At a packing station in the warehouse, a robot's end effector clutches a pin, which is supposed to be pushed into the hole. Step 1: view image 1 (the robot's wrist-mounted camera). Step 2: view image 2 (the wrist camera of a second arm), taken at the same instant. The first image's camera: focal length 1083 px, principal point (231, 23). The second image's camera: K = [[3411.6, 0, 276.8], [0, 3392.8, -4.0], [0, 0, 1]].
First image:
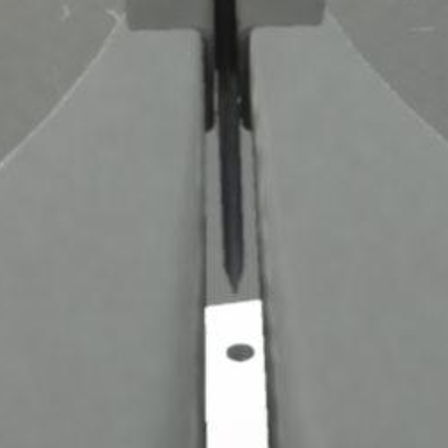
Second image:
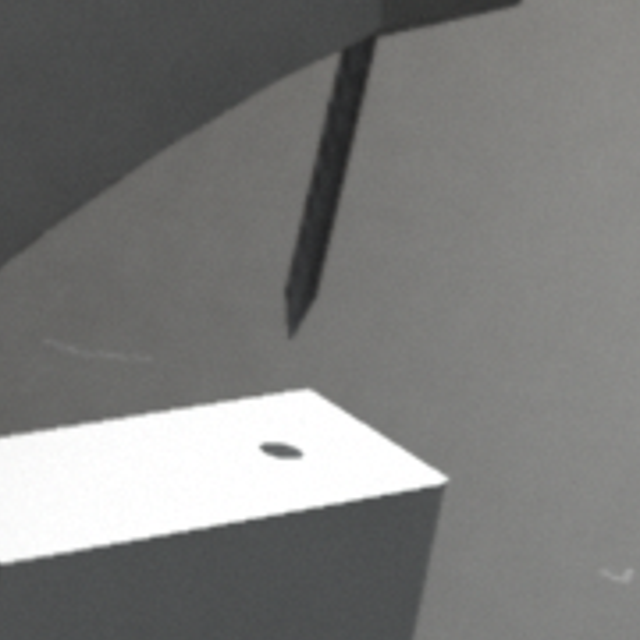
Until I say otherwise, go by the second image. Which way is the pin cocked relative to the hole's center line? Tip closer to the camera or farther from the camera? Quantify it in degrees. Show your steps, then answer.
If it were straight, the pin would be seen about 68° from end-on
It's seen about 70° from end-on
Its rear end leans 70 - 68 = 2° farther from the camera, so its tip points closer to the camera
So: 2 degrees closer
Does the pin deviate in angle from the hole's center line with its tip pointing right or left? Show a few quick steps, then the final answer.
Tip at (290, 338)
20 mm back along its center line: (349, 87)
If it were straight, that would be at (338, 88)
The difference has a component of 10.5 px right
At about 13.69 px/mm, that's 10.5 / 13.69 = 0.8 mm
Its rear end leans asin(0.8 / 20) = 2° that way, so its tip points left
So: Left
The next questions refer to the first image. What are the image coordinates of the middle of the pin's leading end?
(235, 294)
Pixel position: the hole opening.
(240, 352)
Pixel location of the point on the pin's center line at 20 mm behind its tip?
(229, 139)
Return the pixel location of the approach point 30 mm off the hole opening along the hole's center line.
(233, 132)
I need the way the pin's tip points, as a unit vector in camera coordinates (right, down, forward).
[0.03, 0.95, 0.32]
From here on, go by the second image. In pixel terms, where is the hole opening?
(281, 451)
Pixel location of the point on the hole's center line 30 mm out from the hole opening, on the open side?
(353, 79)
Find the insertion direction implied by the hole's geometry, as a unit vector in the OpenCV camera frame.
[-0.17, 0.95, 0.27]
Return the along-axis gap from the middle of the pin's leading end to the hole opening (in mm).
9.1
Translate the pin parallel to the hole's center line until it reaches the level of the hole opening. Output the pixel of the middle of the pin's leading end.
(269, 449)
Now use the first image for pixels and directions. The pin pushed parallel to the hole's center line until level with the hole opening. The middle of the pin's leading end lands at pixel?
(237, 357)
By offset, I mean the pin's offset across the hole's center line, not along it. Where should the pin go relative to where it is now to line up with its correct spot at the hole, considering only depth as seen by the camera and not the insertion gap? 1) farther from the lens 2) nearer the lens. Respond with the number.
1
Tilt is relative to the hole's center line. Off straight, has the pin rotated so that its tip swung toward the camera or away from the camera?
Toward the camera
